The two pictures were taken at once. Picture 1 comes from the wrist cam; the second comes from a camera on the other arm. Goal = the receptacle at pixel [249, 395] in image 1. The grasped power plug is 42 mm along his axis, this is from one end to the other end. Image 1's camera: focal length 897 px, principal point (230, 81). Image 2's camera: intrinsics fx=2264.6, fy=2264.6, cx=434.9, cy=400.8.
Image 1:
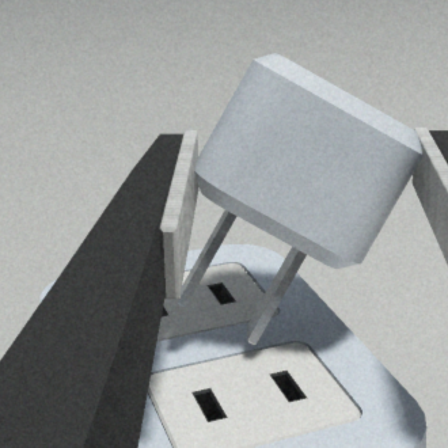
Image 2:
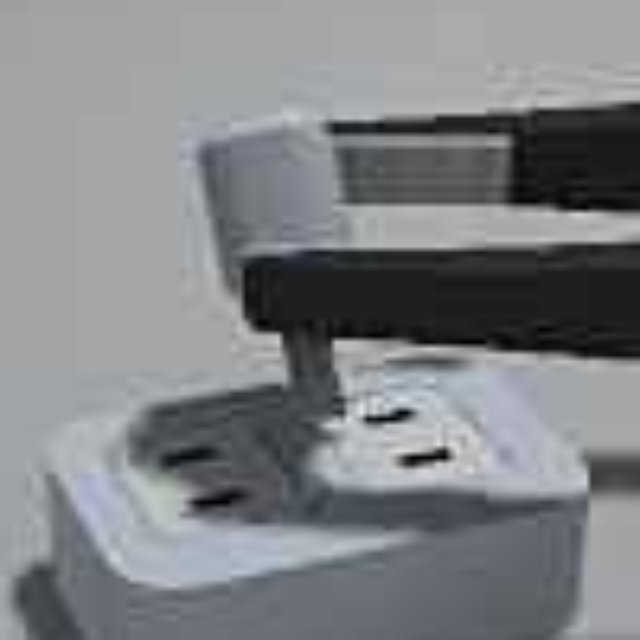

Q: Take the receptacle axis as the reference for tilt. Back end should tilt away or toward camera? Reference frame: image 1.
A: toward
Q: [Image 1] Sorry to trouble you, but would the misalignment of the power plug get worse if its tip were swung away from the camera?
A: No
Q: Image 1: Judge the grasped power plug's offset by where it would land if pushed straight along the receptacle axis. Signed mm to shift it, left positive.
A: -5 mm
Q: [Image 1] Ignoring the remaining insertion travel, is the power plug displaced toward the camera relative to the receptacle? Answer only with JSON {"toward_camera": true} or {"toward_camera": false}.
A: {"toward_camera": false}
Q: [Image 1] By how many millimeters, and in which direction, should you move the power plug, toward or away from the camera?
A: 12 mm toward the camera
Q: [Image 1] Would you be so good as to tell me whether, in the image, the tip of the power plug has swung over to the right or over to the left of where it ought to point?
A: It has swung 31° over to the left.
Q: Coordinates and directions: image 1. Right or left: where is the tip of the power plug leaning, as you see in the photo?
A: left
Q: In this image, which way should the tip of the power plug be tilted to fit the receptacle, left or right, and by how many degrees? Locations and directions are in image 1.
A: Right, 31 degrees
